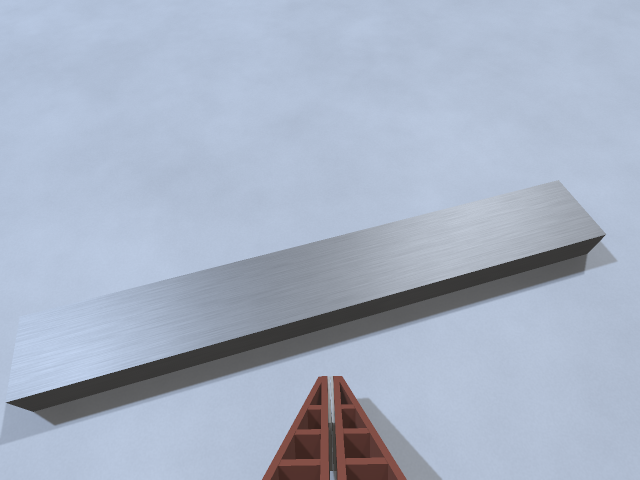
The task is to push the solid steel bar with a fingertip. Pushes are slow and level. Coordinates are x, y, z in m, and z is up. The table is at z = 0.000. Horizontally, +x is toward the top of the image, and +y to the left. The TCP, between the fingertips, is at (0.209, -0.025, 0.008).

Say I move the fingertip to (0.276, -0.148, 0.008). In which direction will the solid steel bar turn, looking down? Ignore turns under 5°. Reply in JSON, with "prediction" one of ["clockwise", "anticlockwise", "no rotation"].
{"prediction": "no rotation"}

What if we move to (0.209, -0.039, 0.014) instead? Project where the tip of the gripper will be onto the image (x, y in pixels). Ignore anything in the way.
(375, 392)

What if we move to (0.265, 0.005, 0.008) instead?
(260, 260)
